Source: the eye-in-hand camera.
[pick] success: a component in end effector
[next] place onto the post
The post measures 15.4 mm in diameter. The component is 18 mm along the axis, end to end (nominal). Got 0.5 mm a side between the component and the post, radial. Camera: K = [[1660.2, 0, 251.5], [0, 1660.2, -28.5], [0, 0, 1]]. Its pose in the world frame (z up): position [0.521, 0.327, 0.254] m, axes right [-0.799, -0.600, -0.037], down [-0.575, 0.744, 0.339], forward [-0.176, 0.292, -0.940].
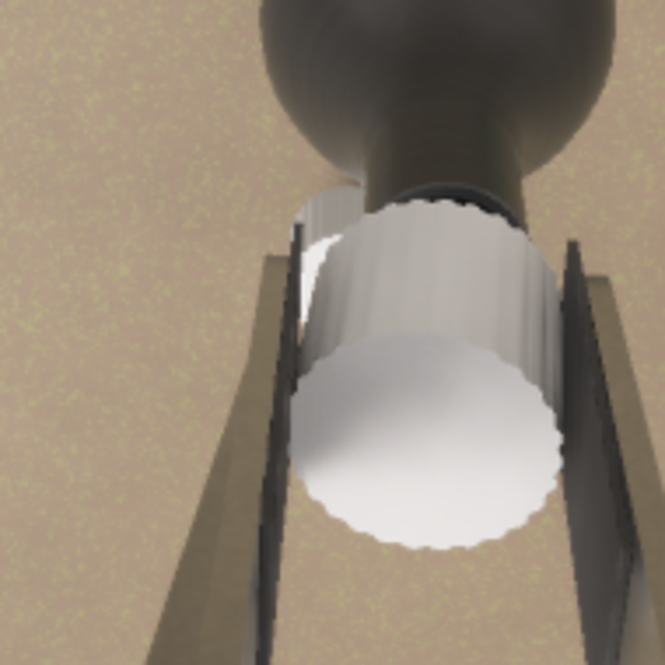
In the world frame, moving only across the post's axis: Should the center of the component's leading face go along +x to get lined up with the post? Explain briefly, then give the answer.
Move right ≈ 1.0 mm, along [-0.75, -0.66, 0.05]
Move farther from the camera ≈ 1.9 mm, along [-0.66, 0.75, -0.06]
x: 1.0 × -0.75 + 1.9 × -0.66 = -2.0 mm
Answer: no

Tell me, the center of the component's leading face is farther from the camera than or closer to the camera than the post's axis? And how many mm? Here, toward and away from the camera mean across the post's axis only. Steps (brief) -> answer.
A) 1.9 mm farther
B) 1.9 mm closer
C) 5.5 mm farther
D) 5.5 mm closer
Leading end at x=437, y=304, post at x=446, y=256
Gap along the axis ≈ 10.3 mm
Pushed straight on, it lands at x=434, y=239
Its miss has a component of 17.4 px closer to the camera
Scale that way ≈ 9.3 px/mm
Offset = 17.4 / 9.3 = 1.9 mm
Answer: B

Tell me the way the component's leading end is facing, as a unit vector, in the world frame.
[-0.04, -0.16, -0.99]

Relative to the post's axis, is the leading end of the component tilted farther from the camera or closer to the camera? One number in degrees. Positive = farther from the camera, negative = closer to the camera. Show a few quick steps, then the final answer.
If it were straight, the component would be seen about 34° from end-on
It's seen about 37° from end-on
Its tail end leans 37 - 34 = 3° farther from the camera, so its leading end points closer to the camera
Answer: -3

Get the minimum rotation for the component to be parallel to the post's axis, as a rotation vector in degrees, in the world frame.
[5, -3, 0]

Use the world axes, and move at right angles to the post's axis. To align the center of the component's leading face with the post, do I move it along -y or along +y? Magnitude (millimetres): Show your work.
Move right ≈ 1.0 mm, along [-0.75, -0.66, 0.05]
Move farther from the camera ≈ 1.9 mm, along [-0.66, 0.75, -0.06]
y: 1.0 × -0.66 + 1.9 × 0.75 = 0.8 mm
Answer: 0.8 mm +y

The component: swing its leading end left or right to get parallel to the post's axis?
left

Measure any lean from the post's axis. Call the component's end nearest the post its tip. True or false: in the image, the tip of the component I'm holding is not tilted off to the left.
True

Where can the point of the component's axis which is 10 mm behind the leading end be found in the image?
x=428, y=379

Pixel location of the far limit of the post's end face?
x=449, y=326

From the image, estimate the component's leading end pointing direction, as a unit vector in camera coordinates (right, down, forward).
[0.17, -0.43, 0.89]

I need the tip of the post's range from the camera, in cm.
15.6 cm

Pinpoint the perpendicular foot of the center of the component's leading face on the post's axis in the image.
x=449, y=322
